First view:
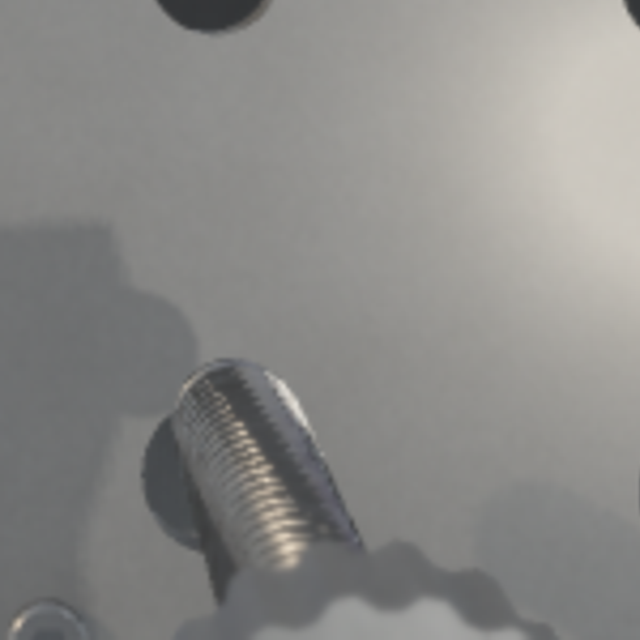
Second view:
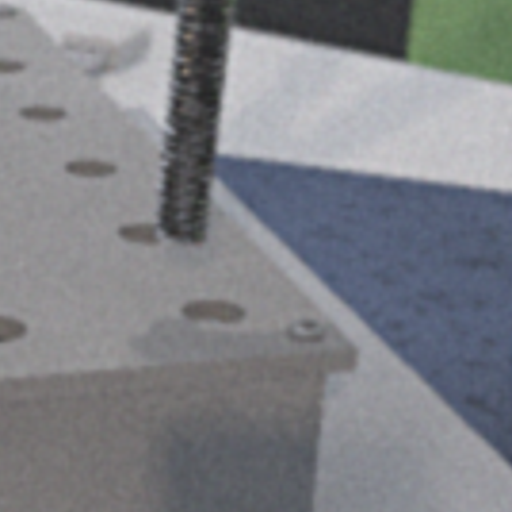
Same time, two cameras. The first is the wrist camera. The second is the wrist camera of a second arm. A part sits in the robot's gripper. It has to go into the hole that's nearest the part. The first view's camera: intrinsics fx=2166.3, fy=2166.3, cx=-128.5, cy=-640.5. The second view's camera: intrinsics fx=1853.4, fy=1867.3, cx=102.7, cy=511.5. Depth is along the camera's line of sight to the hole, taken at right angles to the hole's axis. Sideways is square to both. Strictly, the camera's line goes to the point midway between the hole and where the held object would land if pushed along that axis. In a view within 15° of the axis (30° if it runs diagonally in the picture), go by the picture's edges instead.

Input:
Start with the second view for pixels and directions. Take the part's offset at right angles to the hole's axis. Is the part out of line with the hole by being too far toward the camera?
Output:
Yes
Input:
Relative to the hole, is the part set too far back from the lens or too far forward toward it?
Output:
Too far forward toward the lens, 2.3 mm.
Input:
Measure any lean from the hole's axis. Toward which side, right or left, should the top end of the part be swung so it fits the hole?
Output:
left
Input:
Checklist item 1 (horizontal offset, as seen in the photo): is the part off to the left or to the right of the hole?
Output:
Left
